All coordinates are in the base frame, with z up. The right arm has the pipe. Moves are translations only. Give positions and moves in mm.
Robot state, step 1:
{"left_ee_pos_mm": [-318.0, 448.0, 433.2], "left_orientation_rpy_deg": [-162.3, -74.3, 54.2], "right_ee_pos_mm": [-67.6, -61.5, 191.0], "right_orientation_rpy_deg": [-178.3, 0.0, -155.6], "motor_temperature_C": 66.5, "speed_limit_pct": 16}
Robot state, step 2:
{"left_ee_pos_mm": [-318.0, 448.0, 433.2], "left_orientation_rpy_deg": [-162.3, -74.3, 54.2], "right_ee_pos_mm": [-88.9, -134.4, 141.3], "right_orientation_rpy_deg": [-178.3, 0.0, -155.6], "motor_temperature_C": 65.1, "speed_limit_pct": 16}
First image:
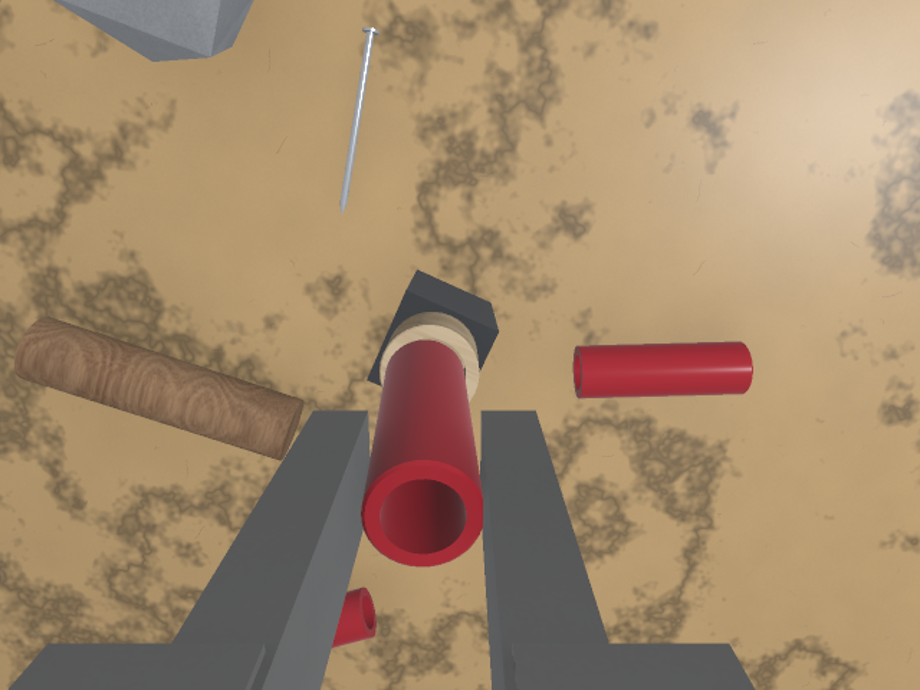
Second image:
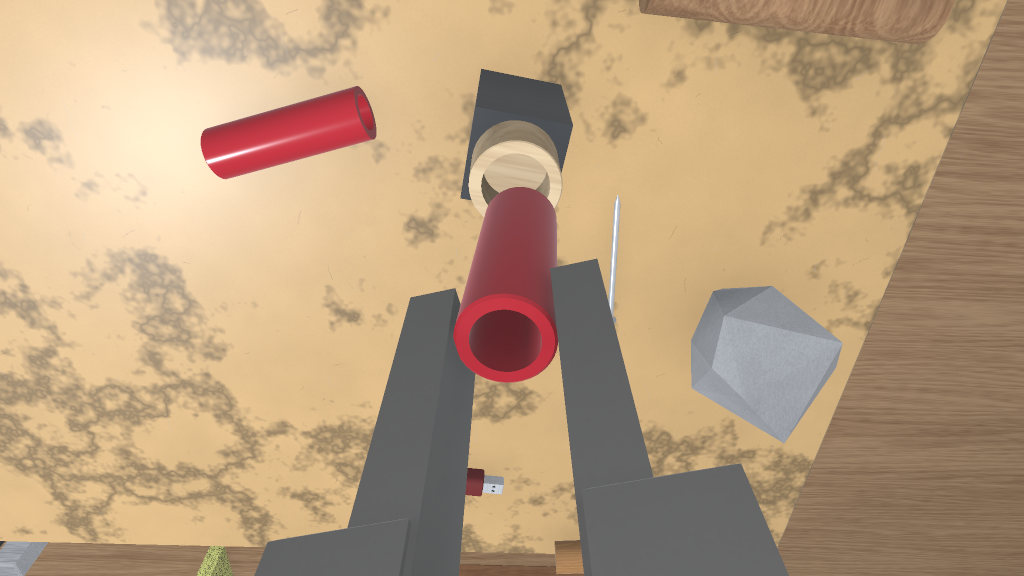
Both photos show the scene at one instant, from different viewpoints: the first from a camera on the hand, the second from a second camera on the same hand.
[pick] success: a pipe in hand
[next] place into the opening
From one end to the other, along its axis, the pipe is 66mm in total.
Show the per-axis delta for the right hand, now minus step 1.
[-21.3, -72.9, -49.7]
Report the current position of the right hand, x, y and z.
[-88.9, -134.4, 141.3]
